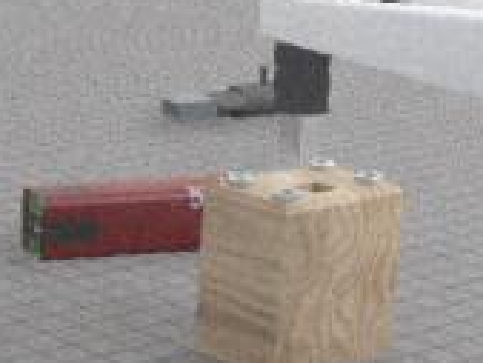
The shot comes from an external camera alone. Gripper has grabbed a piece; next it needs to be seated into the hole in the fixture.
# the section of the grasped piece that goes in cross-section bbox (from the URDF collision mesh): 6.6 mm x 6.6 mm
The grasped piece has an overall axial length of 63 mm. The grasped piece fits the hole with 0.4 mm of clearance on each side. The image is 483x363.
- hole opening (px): [314, 186]
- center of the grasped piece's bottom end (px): [299, 156]
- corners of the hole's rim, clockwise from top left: [290, 185], [313, 180], [338, 188], [314, 192]
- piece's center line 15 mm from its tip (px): [301, 88]
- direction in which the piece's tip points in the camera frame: [0.01, 0.96, 0.30]
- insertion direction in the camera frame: [-0.03, 0.94, 0.33]
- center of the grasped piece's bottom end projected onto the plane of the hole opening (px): [297, 186]

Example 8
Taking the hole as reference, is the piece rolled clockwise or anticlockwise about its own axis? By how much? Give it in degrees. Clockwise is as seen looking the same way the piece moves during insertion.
Hard to tell from this view: somewhere between 27 degrees clockwise and 16 degrees anticlockwise. A closer look or another angle would help.

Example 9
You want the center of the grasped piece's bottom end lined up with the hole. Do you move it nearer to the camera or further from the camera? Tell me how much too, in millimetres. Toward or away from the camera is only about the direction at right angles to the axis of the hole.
Hard to tell from this view: probably between 1.0 mm nearer and 11.0 mm further. I'd look again from closer, or from another side.

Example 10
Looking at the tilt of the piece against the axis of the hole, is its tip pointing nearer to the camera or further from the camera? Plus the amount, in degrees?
2 degrees nearer

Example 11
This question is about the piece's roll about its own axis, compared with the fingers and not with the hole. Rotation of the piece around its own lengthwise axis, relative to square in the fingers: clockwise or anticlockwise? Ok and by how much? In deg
Unclear from this view: probably between 7 degrees clockwise and 37 degrees anticlockwise. I'd look again from closer, or from another side.
